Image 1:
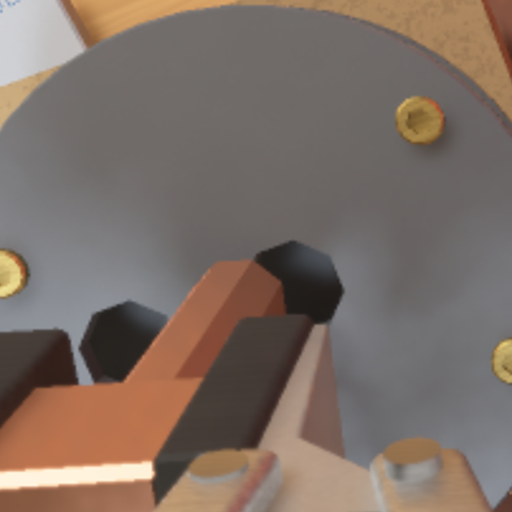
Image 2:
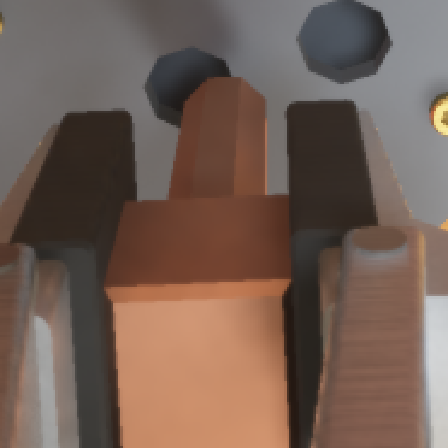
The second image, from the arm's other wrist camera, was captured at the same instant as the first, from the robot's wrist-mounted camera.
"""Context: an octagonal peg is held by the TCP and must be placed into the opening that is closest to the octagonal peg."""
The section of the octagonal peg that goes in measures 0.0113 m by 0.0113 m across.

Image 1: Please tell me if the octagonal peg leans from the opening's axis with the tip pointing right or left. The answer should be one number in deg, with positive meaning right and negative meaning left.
1
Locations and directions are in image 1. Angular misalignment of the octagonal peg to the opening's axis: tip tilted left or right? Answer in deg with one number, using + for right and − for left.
1
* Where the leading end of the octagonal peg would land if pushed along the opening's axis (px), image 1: [252, 290]
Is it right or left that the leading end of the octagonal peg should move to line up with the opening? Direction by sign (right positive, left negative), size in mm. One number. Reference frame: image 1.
6
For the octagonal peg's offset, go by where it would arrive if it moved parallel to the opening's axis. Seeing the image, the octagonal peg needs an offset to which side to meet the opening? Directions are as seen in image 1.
The right
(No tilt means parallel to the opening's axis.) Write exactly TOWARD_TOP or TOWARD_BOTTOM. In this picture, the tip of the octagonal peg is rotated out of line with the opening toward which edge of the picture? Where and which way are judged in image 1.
TOWARD_TOP
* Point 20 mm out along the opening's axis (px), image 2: [178, 168]
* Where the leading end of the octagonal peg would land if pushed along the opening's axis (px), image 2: [228, 90]
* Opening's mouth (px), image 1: [293, 289]
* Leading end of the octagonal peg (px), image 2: [226, 116]
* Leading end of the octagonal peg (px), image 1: [240, 301]
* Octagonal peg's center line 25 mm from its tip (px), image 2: [218, 195]
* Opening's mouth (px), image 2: [190, 89]
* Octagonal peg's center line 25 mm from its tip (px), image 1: [190, 380]
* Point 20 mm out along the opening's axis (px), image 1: [263, 321]
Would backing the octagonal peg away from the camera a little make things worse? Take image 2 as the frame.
No
